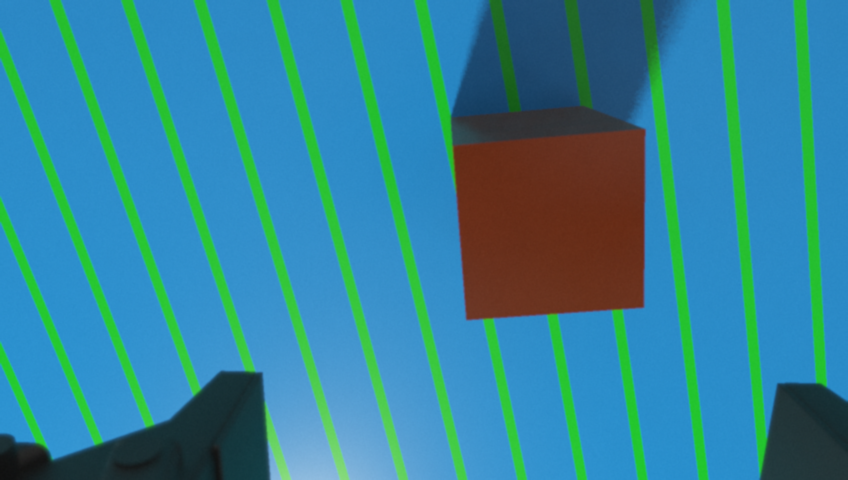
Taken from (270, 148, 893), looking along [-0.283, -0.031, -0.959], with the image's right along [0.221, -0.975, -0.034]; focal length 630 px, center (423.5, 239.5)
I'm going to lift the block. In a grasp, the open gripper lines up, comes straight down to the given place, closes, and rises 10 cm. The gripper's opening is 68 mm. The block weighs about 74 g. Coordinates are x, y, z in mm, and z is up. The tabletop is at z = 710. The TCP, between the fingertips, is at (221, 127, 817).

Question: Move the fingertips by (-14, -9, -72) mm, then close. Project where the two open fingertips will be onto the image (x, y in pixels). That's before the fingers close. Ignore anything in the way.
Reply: (371, 329) and (639, 334)

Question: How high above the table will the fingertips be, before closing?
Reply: 35 mm

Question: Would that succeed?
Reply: No

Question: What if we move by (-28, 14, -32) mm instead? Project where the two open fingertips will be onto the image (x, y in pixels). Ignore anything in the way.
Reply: (222, 450) and (564, 459)

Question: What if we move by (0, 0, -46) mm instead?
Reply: (327, 314) and (656, 320)
